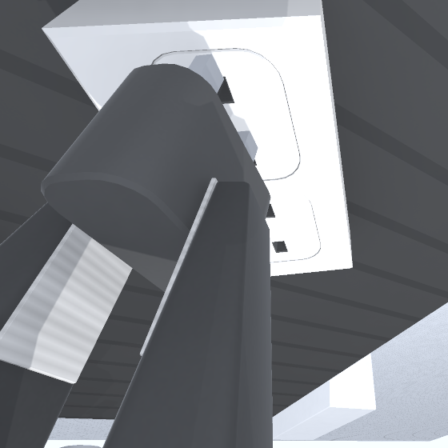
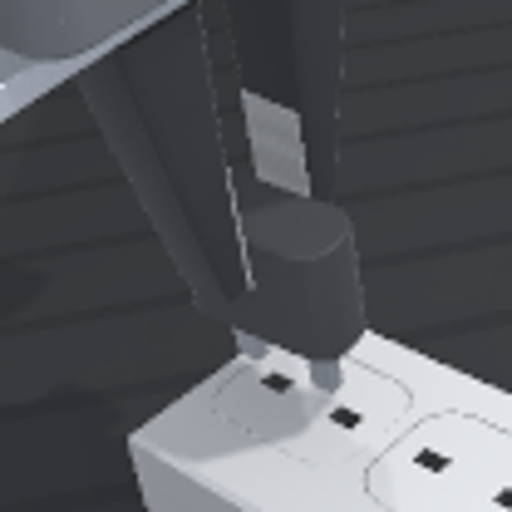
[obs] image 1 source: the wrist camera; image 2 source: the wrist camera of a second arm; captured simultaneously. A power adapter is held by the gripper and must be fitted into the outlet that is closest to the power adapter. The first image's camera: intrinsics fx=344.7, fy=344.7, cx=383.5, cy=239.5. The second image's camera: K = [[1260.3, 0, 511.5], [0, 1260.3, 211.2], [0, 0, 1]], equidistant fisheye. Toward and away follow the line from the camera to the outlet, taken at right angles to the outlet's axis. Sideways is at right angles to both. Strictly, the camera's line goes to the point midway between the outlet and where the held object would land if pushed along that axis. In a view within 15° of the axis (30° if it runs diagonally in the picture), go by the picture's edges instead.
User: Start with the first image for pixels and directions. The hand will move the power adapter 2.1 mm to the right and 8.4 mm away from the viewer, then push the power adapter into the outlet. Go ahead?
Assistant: No. Swing the power adapter's back end 3.9 degrees to the right and 6.9 degrees toward the viewer, pivoting on its tip. Twist it 5.6 degrees clockwise, as seen from its back end. Then make that move, and slide it straight in.

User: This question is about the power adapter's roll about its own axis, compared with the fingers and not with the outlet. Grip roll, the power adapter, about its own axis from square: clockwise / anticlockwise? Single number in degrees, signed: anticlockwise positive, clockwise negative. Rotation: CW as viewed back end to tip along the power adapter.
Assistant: +5.6
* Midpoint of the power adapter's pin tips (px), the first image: [231, 106]
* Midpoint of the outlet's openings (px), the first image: [233, 126]
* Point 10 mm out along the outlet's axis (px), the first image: [228, 146]
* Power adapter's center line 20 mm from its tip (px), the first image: [209, 154]
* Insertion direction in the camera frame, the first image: [-0.12, -0.77, 0.63]
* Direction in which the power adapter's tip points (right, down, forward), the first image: [0.00, -0.81, 0.58]
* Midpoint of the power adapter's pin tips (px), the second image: [290, 369]
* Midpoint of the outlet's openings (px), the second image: [310, 399]
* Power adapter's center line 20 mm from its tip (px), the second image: [278, 309]
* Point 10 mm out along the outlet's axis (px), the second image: [306, 366]
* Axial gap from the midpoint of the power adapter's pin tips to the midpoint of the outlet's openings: 3.6 mm
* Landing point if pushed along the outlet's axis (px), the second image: [292, 380]
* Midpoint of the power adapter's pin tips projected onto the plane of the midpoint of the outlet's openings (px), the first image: [233, 99]

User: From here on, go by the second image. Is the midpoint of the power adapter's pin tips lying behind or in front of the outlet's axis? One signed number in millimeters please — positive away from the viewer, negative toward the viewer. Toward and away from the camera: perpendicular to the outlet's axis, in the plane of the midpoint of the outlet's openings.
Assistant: +7.9
